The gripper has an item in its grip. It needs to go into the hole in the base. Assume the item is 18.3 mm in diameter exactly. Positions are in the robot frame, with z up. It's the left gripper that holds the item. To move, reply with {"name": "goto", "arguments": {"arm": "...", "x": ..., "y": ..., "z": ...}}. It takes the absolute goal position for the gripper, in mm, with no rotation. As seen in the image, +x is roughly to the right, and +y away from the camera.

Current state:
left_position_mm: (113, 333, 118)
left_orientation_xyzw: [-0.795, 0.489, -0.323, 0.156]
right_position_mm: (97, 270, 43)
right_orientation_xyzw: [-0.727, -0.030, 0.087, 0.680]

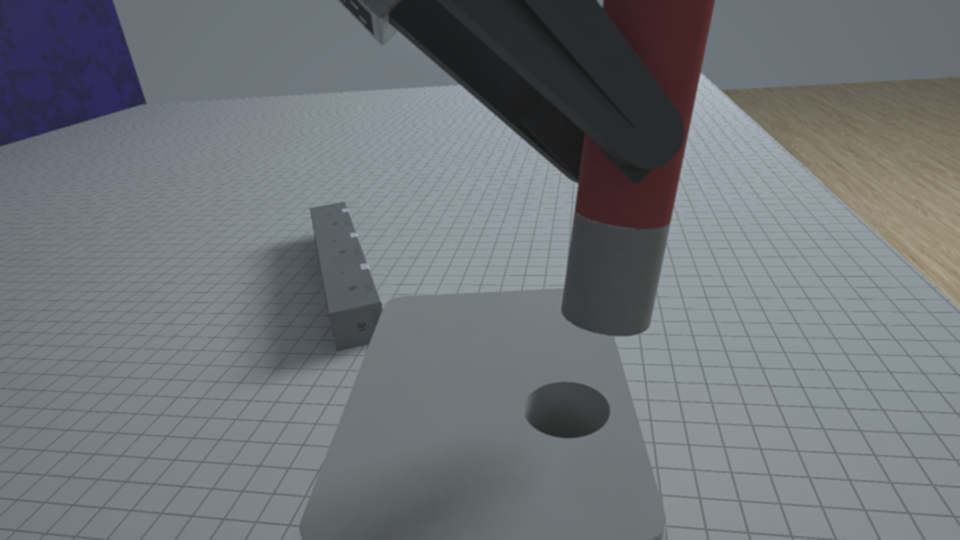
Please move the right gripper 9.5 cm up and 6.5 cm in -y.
{"name": "goto", "arguments": {"arm": "right", "x": 97, "y": 205, "z": 138}}
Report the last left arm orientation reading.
[-0.795, 0.489, -0.323, 0.156]
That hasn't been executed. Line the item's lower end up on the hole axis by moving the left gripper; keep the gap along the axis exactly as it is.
{"name": "goto", "arguments": {"arm": "left", "x": 105, "y": 331, "z": 118}}
